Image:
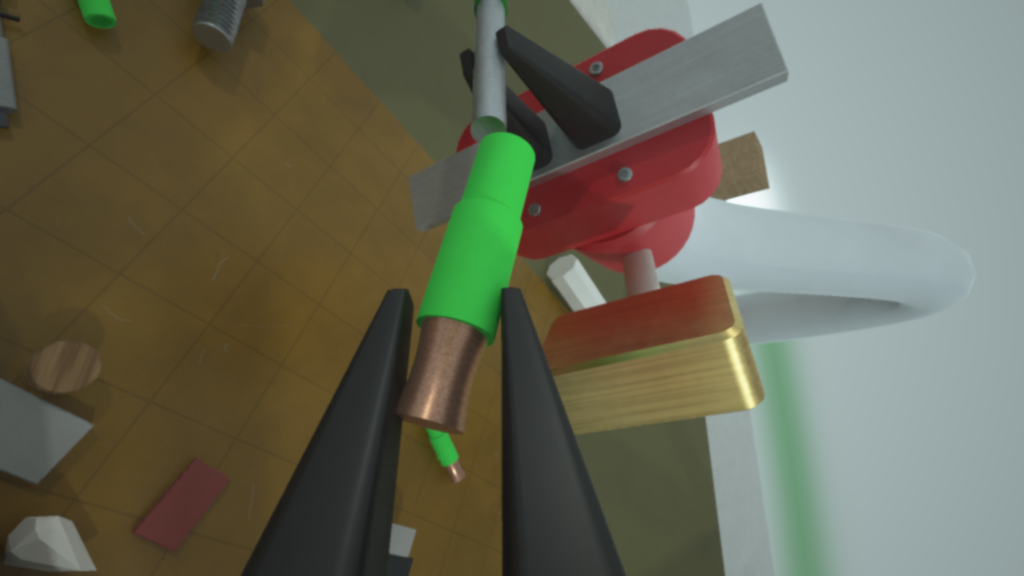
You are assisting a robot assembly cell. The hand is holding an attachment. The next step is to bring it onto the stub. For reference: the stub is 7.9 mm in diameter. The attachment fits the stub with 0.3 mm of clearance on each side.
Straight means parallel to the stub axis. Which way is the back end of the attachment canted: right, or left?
It's canted left.

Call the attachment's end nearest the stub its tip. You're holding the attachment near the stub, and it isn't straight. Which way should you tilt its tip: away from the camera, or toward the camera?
away

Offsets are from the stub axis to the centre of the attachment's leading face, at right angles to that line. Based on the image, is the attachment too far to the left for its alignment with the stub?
No
